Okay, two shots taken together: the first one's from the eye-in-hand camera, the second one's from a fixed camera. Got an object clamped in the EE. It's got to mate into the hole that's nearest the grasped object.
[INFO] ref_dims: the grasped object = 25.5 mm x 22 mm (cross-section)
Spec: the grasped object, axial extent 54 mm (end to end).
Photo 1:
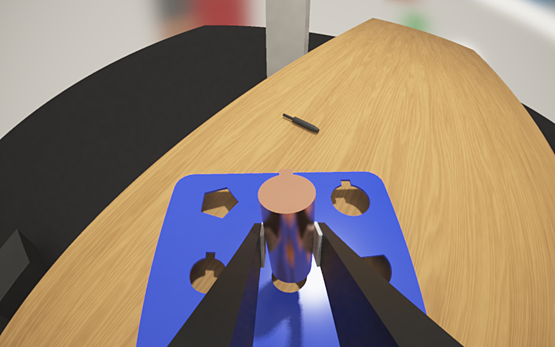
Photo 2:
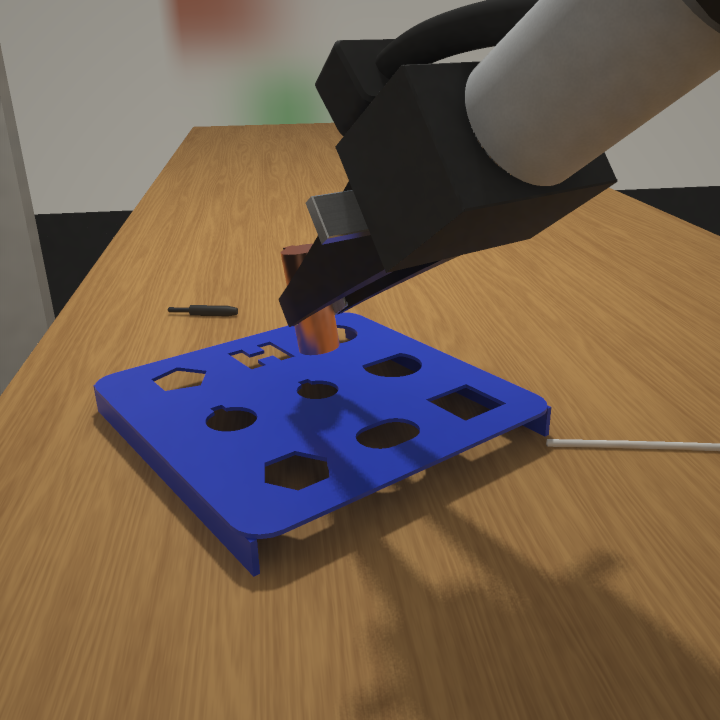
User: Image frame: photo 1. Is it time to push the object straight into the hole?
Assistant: Not yet. Swing the object's top 5 degrees to the right and 6 degrees toward the viewer, pivoting on its tip. Move the object 4.2 mm away from the viewer. Then guide it straight in.
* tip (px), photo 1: (291, 265)
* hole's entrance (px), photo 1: (289, 275)
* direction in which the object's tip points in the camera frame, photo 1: [0.07, 0.79, 0.61]
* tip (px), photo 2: (319, 347)
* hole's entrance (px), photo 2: (317, 389)
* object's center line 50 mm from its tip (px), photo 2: (303, 256)
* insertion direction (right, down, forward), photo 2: [0.01, 0.91, 0.41]
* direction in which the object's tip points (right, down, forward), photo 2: [0.14, 0.92, 0.35]
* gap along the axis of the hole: 26.8 mm
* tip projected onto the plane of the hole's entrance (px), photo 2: (321, 392)
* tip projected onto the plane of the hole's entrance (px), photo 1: (289, 281)
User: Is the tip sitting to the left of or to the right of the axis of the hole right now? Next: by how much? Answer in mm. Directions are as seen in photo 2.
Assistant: right, 2.0 mm
